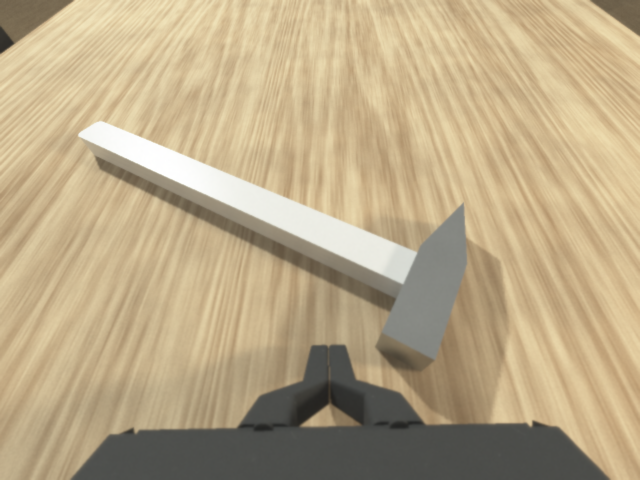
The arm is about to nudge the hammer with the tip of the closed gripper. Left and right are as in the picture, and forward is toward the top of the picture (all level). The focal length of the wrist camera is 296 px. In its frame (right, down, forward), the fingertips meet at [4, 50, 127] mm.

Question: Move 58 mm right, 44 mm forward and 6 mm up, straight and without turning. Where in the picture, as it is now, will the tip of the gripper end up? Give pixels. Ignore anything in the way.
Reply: [445, 259]

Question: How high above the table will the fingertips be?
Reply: 13 mm

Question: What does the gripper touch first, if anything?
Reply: The hammer

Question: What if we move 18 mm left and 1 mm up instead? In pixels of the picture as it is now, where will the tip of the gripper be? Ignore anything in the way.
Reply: [287, 356]

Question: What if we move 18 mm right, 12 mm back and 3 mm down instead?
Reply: [371, 387]

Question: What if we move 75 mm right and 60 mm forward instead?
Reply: [466, 238]
